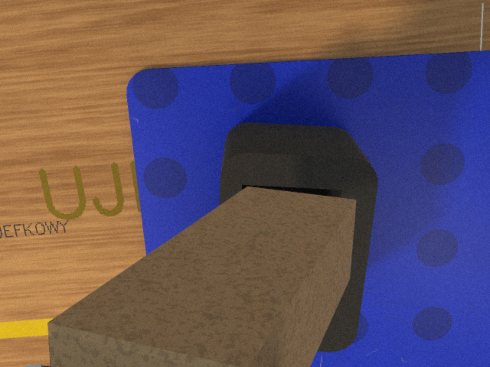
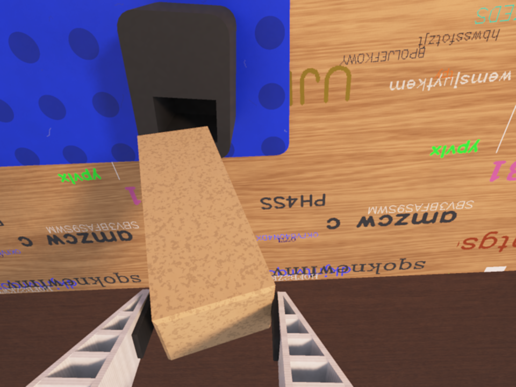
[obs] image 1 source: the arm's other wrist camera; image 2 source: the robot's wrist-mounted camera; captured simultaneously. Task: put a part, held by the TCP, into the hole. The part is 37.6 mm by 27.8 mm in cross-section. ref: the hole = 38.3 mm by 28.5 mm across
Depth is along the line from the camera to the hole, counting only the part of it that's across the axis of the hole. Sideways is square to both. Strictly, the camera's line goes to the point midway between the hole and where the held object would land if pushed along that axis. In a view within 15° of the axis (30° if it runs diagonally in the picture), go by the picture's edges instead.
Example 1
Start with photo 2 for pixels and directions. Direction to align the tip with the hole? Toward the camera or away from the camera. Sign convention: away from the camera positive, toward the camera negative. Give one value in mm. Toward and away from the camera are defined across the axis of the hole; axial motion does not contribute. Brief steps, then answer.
Photo 2: tip at (176, 151), hole at (186, 120)
Photo 1: tip at (298, 231), hole at (289, 221)
Let g be the gap along the axis, d the offset away from photo 2's camera, and s the offset to the right in photo 2
s ≈ 3.0 mm
In photo 2 it looks 18.1 mm out along the axis: 0.45 g + 0.89 d - 0.01 s = 18.1
In photo 1 it looks 3.8 mm out along the axis: 0.4 g - 0.68 d - 0.62 s = 3.8
Solving: g = 26.2 mm, d = 7.1 mm
Answer: -7.1

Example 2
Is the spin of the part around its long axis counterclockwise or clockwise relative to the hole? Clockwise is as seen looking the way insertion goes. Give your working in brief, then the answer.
Across its tip, its midline runs from (145, 156) to (207, 146)
Matched to the hole, that would run from (144, 155) to (207, 147)
So it's rolled about 2° counterclockwise
Answer: Counterclockwise
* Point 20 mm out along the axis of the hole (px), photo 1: (293, 243)
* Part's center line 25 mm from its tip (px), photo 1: (277, 255)
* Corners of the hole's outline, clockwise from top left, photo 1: (241, 184), (341, 189), (334, 256), (238, 252)
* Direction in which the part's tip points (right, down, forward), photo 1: [0.34, -0.22, 0.91]
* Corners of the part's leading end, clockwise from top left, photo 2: (139, 136), (205, 127), (208, 164), (149, 174)
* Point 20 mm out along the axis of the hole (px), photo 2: (179, 134)
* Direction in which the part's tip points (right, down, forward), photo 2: [-0.32, -0.63, 0.71]
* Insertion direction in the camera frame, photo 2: [0.02, -0.59, 0.81]
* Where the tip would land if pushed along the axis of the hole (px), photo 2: (186, 131)
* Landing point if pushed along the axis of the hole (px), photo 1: (292, 203)

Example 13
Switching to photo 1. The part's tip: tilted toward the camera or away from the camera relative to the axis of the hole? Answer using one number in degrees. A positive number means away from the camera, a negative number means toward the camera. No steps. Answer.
10

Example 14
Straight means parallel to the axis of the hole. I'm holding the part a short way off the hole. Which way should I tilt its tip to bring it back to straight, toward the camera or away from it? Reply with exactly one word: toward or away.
toward

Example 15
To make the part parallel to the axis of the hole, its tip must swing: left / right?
Left
